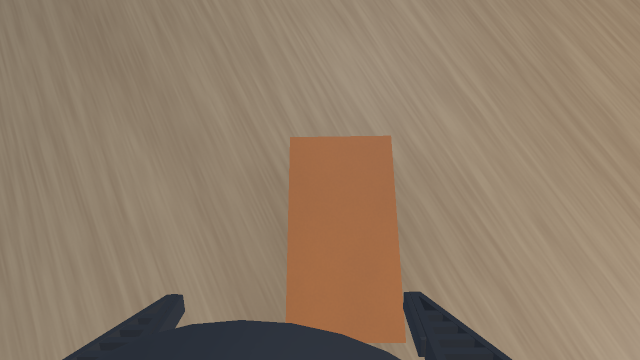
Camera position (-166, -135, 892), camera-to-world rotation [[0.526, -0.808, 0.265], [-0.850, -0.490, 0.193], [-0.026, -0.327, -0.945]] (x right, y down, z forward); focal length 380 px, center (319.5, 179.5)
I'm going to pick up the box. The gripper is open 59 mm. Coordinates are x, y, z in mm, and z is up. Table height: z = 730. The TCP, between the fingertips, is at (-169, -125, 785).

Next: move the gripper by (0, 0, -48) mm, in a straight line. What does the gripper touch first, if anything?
The box

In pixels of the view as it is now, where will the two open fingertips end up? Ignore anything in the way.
(228, 305) and (380, 303)

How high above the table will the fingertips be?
7 mm

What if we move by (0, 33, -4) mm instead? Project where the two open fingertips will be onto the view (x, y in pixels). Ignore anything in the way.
(101, 240) and (299, 237)
